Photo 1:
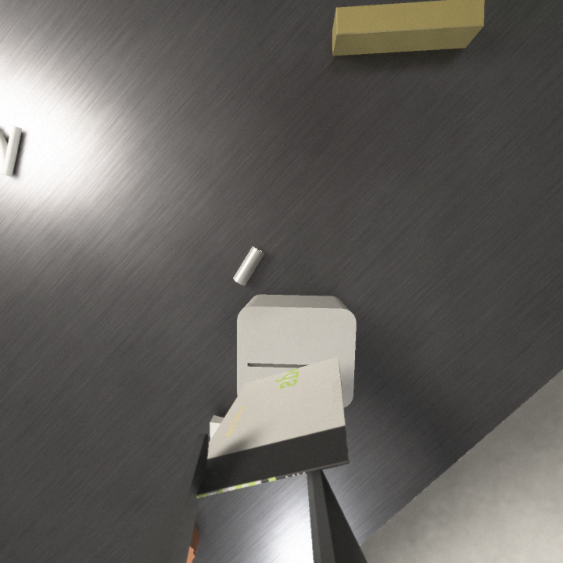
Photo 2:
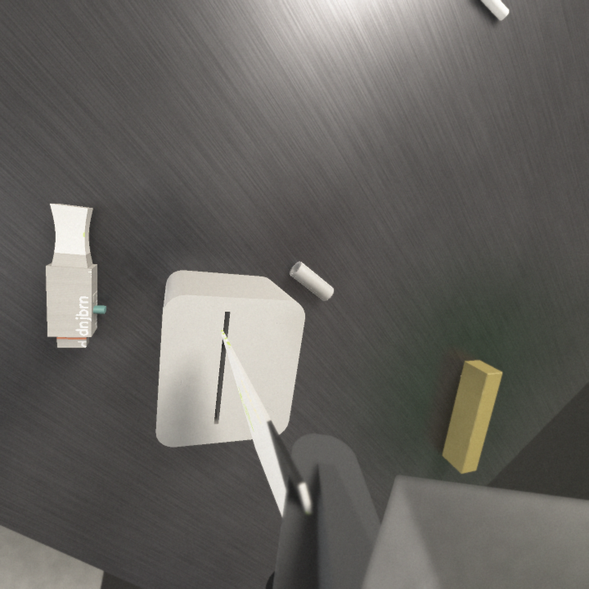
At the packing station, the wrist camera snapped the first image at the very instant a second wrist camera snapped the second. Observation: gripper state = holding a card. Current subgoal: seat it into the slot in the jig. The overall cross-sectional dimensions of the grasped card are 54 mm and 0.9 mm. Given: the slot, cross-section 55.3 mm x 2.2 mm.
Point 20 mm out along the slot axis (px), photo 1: [291, 379]
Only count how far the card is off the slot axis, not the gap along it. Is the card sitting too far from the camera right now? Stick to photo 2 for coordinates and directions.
Yes
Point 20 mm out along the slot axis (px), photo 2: [228, 393]
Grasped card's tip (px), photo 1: [291, 370]
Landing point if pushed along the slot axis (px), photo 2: [232, 369]
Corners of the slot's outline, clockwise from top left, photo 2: [225, 312], [230, 312], [218, 423], [213, 423]
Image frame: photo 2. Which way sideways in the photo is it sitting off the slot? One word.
right
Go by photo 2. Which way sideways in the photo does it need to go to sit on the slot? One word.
left
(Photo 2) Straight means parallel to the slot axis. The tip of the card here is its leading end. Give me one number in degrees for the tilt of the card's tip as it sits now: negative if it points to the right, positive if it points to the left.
+2°
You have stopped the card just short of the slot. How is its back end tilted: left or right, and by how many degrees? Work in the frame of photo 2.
Right, 2°
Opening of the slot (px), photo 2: [221, 370]
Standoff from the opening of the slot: 19.4 mm
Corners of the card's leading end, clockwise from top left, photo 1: [248, 381], [335, 357], [336, 358], [249, 383]
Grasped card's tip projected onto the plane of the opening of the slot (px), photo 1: [291, 358]
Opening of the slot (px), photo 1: [292, 366]
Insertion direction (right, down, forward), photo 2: [-0.33, -0.26, 0.91]
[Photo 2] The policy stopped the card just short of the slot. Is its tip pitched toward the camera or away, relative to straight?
Its tip is pitched away from the camera.
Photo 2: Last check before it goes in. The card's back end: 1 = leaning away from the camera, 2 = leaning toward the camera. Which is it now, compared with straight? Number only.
2
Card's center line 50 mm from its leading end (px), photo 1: [276, 417]
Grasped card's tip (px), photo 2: [239, 391]
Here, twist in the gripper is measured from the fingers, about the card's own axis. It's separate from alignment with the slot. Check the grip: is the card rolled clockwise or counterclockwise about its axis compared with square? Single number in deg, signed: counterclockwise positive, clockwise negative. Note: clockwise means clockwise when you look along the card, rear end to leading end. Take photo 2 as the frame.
20
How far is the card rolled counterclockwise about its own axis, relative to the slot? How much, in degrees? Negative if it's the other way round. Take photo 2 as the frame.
20
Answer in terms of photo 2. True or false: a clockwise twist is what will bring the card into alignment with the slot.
True
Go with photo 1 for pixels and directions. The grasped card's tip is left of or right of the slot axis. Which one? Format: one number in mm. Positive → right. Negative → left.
-0.4
